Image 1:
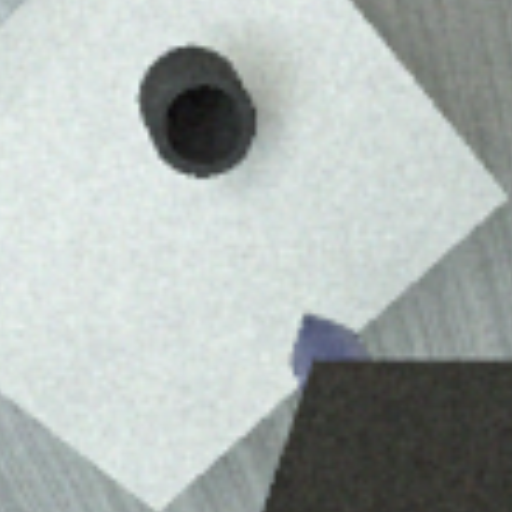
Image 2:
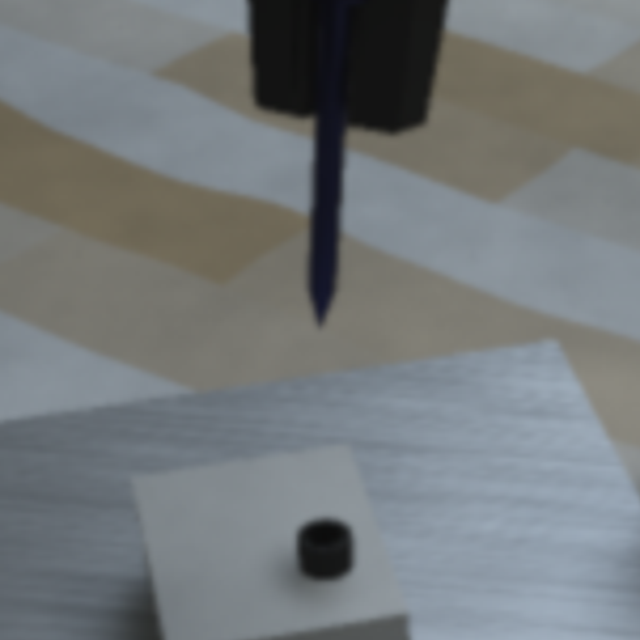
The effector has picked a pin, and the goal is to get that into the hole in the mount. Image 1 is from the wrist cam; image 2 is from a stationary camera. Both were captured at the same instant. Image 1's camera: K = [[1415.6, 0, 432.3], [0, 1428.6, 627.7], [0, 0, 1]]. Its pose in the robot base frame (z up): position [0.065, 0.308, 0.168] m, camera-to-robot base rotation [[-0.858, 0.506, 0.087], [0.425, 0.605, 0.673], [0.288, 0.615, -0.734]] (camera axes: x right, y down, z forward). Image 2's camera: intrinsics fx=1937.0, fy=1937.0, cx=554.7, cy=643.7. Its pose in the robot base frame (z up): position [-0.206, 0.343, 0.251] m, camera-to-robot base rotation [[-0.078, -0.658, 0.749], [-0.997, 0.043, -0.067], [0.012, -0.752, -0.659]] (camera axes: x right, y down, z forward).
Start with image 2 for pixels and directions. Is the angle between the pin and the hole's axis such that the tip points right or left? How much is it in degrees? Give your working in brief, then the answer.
Tip at [319, 326]
50 mm back along its center line: [335, 37]
If it were straight, that would be at [296, 33]
The difference has a component of 38.0 px right
At about 6.84 px/mm, that's 38.0 / 6.84 = 5.6 mm
Its back end leans asin(5.6 / 50) = 6° that way, so its tip points left
Answer: left, 6°

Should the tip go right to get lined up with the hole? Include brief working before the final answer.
Tip at [319, 326], hole at [324, 533]
Gap along the axis ≈ 43.9 mm
Pushed straight in, it lands at [336, 537]
Its miss has a component of 12.2 px right
Scale that way ≈ 5.62 px/mm
Offset = 12.2 / 5.62 = 2.2 mm
Answer: no

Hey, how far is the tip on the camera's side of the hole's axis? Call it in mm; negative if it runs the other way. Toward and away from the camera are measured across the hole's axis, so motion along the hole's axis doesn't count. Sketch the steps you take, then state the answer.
Image 2: tip at [319, 326], hole at [324, 533]
Image 1: tip at [307, 317], hole at [203, 125]
Let g be the gap along the axis, d the offset away from image 2's camera, and s the offset to the right in image 2
s ≈ 2.2 mm
In image 2 it looks 33.9 mm out along the axis: 0.79 g + 0.61 d = 33.9
In image 1 it looks 0.8 mm across the axis (right is positive): -0.98 d - 0.18 s = 0.8
Solving: g = 43.9 mm, d = -1.2 mm
Answer: +1.2
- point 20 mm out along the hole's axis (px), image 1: [244, 212]
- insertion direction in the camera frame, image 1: [-0.29, -0.61, 0.73]
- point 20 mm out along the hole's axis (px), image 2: [316, 442]
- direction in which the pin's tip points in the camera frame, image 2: [-0.13, 0.74, 0.66]
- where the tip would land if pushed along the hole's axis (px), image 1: [200, 98]
